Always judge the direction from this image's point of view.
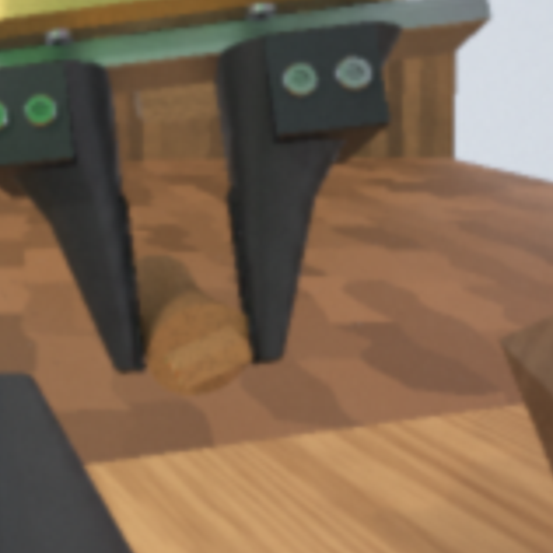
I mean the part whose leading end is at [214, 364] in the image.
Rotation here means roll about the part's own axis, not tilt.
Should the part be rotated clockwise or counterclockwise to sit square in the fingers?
Clockwise

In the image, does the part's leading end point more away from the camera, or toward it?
Toward
